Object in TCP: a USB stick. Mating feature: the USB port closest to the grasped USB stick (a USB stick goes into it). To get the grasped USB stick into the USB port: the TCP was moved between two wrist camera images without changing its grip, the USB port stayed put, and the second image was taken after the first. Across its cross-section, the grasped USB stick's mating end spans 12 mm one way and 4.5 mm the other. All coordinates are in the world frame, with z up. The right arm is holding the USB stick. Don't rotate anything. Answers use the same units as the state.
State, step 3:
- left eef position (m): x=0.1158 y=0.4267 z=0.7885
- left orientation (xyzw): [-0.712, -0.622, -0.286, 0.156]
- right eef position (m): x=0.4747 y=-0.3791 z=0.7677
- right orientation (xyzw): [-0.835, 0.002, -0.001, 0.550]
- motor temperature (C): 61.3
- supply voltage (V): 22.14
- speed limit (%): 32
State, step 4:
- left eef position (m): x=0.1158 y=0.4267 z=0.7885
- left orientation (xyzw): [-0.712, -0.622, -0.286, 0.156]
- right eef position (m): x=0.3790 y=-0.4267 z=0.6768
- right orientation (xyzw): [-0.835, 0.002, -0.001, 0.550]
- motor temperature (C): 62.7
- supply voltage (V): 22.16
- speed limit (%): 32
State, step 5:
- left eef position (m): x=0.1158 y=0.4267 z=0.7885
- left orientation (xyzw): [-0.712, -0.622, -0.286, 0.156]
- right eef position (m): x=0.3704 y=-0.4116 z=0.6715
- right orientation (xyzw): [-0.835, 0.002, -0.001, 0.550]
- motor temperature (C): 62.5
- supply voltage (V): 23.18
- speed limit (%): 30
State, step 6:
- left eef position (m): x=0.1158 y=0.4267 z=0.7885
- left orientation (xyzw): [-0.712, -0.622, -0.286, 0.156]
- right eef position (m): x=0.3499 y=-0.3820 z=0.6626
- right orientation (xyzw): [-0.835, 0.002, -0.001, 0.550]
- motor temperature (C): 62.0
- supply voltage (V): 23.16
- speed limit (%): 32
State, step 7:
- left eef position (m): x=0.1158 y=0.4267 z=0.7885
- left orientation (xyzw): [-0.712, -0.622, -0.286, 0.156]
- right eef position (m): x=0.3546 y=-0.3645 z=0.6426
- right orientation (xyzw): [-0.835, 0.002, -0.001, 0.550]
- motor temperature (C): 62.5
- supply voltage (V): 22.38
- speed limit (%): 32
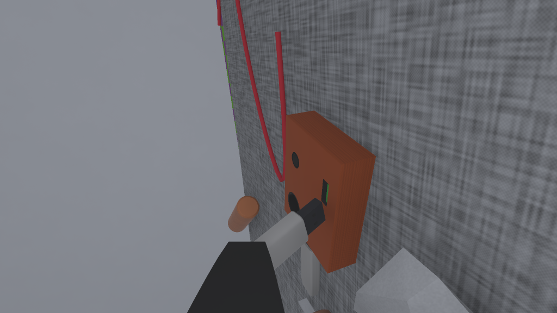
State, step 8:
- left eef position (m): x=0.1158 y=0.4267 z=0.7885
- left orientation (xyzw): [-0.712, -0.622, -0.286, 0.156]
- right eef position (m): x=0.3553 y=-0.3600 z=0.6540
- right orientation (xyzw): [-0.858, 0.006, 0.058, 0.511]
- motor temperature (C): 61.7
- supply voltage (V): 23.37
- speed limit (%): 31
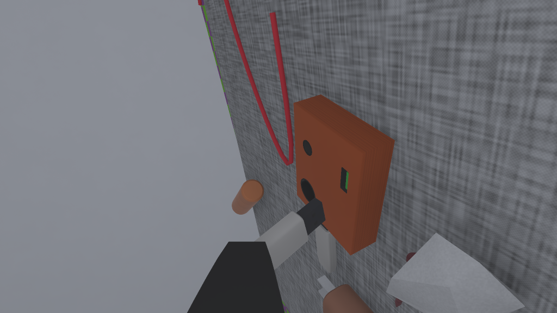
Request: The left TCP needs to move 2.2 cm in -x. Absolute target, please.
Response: x=0.0938 y=0.4267 z=0.7885

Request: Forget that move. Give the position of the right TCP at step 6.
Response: x=0.3499 y=-0.3820 z=0.6626
